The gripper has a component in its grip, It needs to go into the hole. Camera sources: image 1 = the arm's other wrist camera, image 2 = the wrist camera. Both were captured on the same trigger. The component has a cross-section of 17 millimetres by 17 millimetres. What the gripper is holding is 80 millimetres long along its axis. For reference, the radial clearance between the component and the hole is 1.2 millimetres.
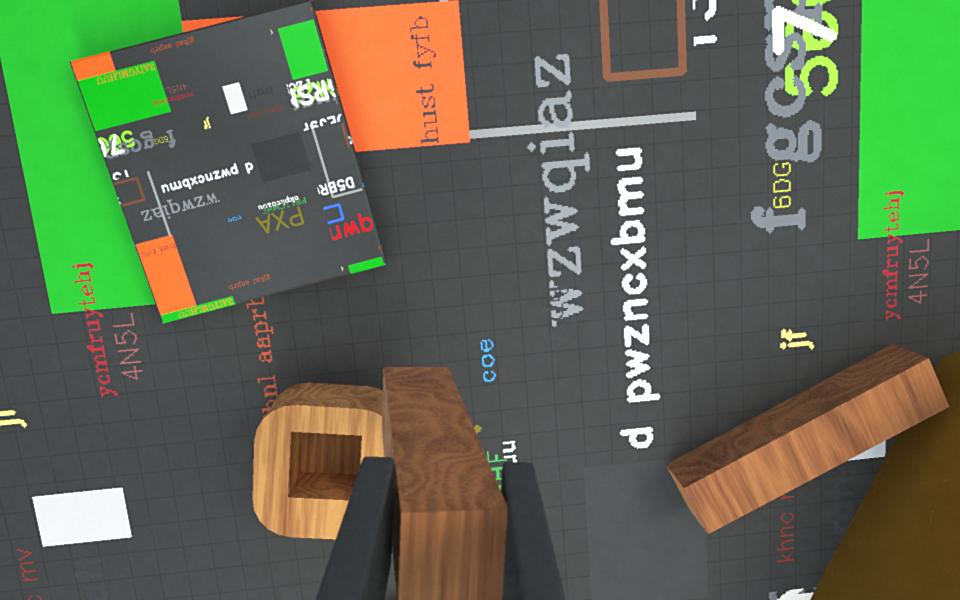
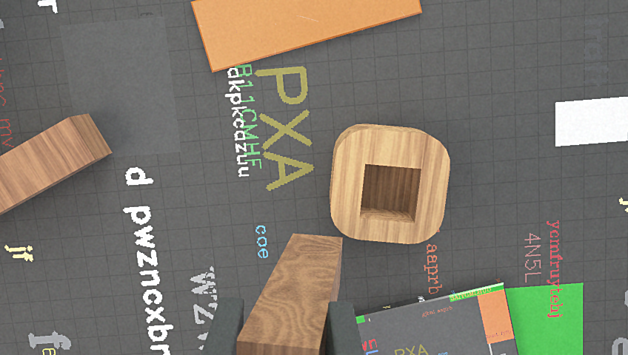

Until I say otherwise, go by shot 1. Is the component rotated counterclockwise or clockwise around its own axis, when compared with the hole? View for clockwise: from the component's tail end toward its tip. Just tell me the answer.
Counterclockwise
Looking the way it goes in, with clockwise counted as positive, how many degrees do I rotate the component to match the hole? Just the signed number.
+2
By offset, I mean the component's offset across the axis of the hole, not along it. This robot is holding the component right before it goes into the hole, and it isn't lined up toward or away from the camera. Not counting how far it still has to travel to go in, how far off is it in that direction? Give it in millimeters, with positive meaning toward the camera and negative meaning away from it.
+27 mm
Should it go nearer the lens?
No
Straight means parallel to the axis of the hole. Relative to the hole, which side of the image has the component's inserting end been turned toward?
Left
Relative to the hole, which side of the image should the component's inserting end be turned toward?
Right
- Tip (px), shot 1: x=415, y=397
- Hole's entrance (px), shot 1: x=324, y=466
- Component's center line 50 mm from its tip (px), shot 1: x=434, y=479
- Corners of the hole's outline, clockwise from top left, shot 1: x=290, y=431, x=362, y=435, x=358, y=501, x=288, y=497
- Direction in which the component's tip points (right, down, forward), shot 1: [-0.16, -0.19, 0.97]
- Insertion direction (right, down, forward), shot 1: [-0.06, -0.19, 0.98]
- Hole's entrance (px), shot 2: x=390, y=193
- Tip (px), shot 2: x=316, y=259
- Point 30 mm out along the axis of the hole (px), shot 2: x=402, y=215
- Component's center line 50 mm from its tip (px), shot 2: x=296, y=321
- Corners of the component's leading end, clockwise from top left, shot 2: x=293, y=233, x=342, y=237, x=339, y=285, x=290, y=280
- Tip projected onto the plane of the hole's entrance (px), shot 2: x=316, y=253
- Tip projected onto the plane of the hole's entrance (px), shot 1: x=415, y=390
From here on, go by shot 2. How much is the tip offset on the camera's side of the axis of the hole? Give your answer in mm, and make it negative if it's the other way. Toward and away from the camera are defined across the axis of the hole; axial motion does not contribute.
-16
